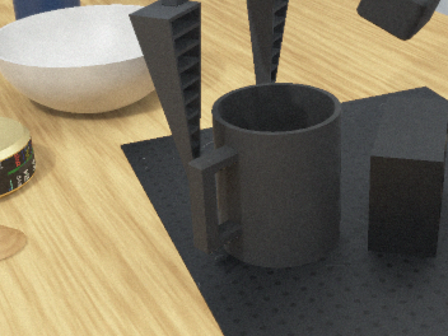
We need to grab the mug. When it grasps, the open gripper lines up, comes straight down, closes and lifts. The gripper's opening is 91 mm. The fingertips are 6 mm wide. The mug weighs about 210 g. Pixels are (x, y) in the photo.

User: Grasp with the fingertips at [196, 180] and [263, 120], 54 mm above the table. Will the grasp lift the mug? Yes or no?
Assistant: No
